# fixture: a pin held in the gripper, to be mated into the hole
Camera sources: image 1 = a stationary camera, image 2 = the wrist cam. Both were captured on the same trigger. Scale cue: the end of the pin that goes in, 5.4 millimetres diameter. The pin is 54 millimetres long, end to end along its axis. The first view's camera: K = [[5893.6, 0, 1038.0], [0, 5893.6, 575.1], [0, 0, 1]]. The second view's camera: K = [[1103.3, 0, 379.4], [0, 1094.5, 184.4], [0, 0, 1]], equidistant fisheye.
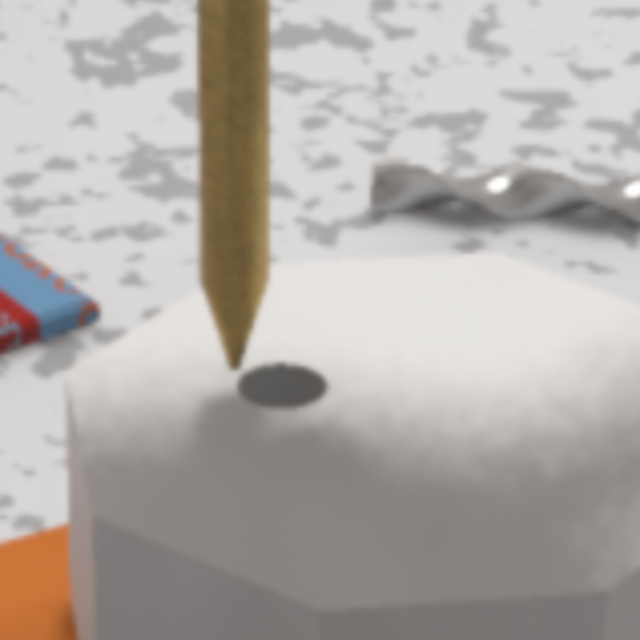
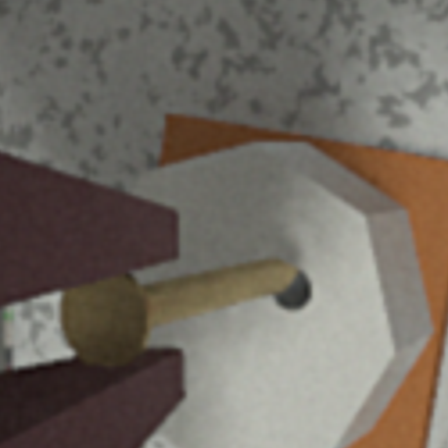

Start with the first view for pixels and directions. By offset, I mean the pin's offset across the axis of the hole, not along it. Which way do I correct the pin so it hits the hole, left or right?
right
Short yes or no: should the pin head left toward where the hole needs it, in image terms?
No
